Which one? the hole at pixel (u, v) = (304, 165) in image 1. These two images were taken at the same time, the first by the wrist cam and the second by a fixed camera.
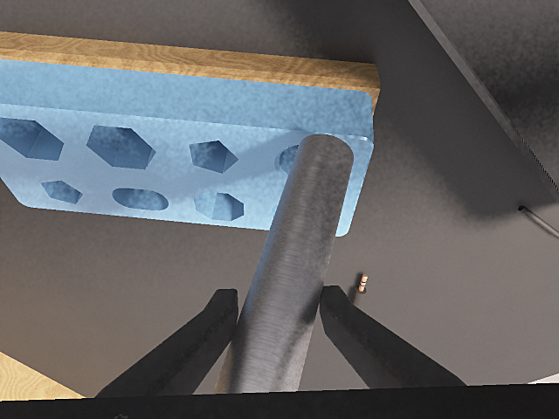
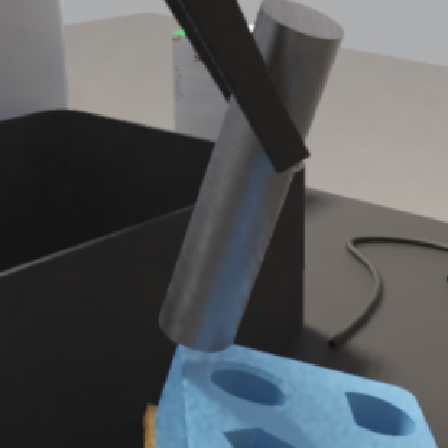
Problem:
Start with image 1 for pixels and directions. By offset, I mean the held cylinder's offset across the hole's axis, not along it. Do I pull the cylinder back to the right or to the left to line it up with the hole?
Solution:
left
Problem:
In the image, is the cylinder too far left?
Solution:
No
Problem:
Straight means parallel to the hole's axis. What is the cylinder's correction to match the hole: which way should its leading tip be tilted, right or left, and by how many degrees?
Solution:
Left, 10 degrees
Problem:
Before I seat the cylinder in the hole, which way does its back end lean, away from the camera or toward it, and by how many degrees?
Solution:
Toward the camera, by 2 degrees.
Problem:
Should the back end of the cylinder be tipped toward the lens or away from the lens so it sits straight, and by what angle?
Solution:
Away from the lens, 2°
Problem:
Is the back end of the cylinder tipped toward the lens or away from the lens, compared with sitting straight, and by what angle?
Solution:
Toward the lens, 2°
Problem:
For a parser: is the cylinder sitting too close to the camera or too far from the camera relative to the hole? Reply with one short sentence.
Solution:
It is too close to the camera.
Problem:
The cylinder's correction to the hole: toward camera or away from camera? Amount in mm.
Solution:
Away from camera, 19 mm.
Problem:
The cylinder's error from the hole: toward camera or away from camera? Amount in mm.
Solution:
Toward camera, 19 mm.
